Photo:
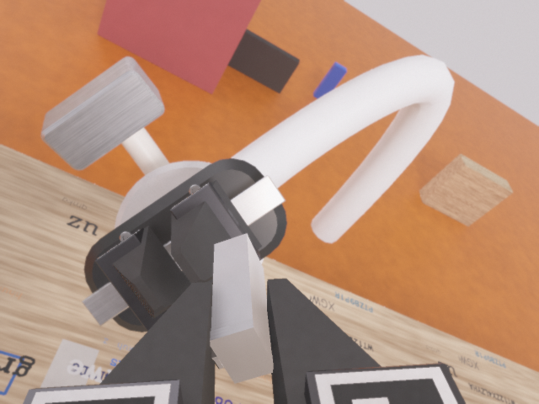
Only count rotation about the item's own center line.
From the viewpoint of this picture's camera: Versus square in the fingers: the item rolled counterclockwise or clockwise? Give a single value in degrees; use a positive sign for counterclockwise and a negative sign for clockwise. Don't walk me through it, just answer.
20

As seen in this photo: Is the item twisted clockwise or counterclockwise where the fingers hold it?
counterclockwise

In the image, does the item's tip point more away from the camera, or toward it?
away

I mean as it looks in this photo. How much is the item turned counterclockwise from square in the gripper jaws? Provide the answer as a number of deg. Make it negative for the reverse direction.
20

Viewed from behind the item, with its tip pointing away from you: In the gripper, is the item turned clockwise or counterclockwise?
counterclockwise
